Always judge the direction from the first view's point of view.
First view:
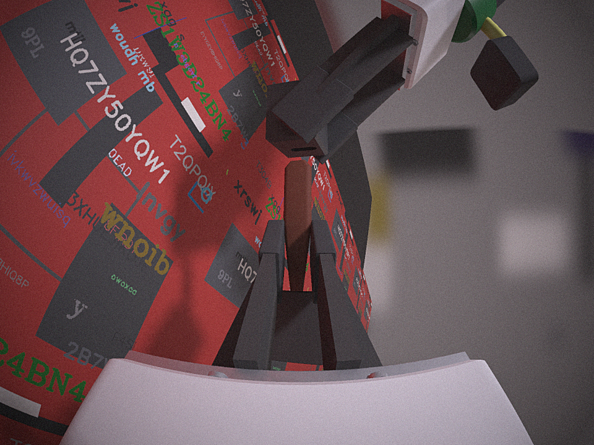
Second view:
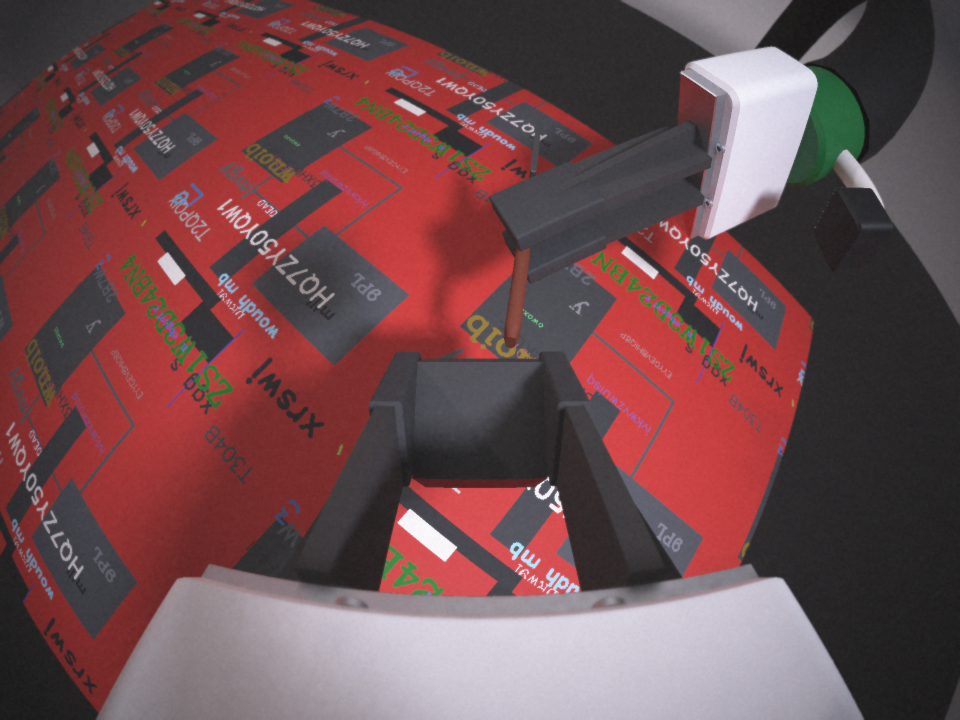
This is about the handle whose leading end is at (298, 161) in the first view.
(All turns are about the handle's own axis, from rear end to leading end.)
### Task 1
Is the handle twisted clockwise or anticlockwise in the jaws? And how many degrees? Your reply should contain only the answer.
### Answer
14.9° anticlockwise

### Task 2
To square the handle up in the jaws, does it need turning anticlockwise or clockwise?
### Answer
clockwise
